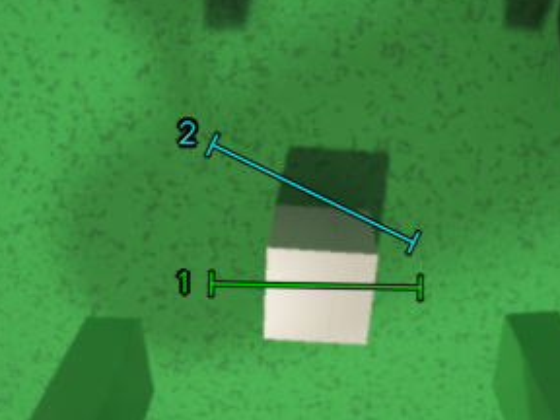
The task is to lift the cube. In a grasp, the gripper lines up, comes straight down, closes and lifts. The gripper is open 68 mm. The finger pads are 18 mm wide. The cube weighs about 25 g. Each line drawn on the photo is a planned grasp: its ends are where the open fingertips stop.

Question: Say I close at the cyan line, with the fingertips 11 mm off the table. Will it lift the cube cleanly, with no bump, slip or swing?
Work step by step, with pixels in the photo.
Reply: Open fingertips: (212, 144) and (413, 242)
Way in: clear.
The fingers overlap it by 20 mm from their tips.
They meet a corner or a slope.
That's too steep for friction to hold.
Answer: No.
